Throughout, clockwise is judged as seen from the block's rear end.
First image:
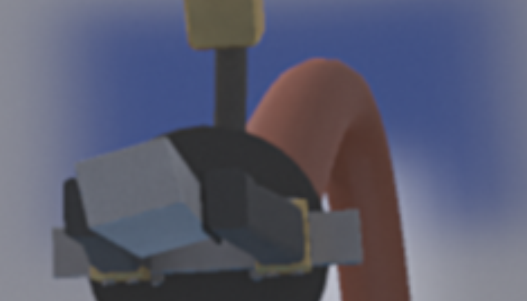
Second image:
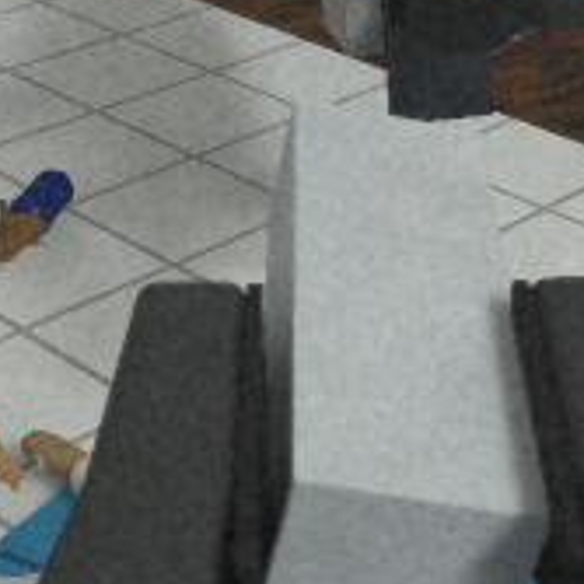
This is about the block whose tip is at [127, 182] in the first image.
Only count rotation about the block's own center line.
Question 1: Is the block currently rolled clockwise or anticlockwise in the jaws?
Clockwise
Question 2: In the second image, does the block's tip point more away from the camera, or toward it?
Away
